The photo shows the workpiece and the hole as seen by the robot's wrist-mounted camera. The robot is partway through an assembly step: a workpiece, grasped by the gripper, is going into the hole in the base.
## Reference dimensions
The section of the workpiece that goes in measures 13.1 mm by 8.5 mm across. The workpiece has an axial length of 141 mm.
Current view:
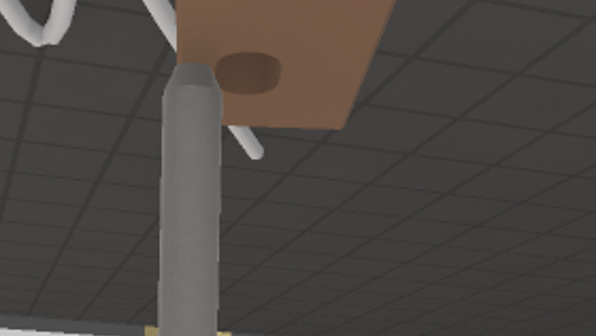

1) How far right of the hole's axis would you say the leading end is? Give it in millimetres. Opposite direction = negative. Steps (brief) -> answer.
Leading end at (192, 70), hole at (247, 74)
Gap along the axis ≈ 0.8 mm
Pushed straight in, it lands at (192, 65)
Its miss has a component of 55.1 px left
Scale that way ≈ 6.75 px/mm
Offset = 55.1 / 6.75 = 8.2 mm
So: -8.2

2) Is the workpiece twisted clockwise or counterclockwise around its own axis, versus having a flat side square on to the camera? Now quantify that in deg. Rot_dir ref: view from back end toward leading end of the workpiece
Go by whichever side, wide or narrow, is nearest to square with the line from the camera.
3° clockwise

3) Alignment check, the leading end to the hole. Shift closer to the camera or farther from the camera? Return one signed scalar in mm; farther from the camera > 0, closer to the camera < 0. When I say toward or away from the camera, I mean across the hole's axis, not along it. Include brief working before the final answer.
Leading end at (192, 70), hole at (247, 74)
Gap along the axis ≈ 0.8 mm
Pushed straight in, it lands at (192, 65)
Its miss has a component of 7.6 px closer to the camera
Scale that way ≈ 3.04 px/mm
Offset = 7.6 / 3.04 = 2.5 mm
So: 2.5

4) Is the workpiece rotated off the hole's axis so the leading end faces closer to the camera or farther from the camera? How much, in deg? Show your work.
If it were straight, the workpiece would be seen about 65° from end-on
It's seen about 74° from end-on
Its back end leans 74 - 65 = 9° farther from the camera, so its leading end points closer to the camera
So: 9° closer

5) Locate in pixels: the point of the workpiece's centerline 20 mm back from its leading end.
(189, 207)

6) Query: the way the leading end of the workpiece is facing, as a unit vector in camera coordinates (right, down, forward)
[0.02, -1.00, -0.02]

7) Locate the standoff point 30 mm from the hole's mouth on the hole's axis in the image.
(243, 269)
